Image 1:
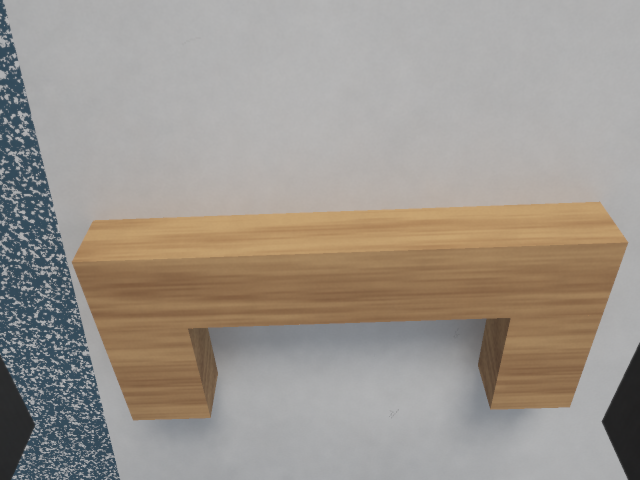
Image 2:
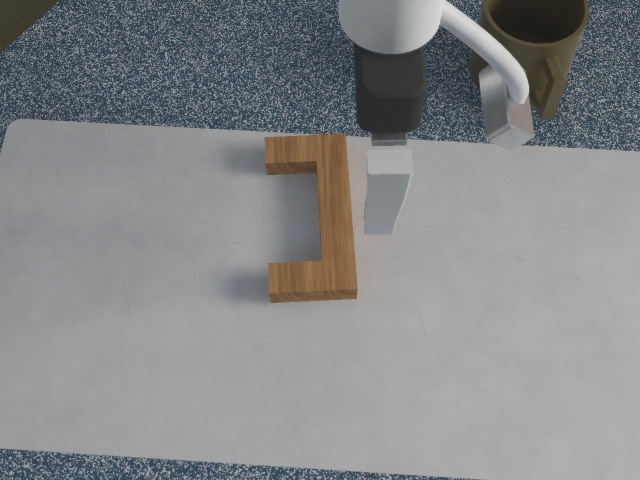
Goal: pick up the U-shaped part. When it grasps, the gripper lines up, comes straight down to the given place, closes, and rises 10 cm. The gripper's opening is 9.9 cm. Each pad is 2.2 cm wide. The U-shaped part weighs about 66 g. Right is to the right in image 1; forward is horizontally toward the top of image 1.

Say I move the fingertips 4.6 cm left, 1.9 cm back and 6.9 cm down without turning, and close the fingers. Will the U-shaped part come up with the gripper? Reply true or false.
false
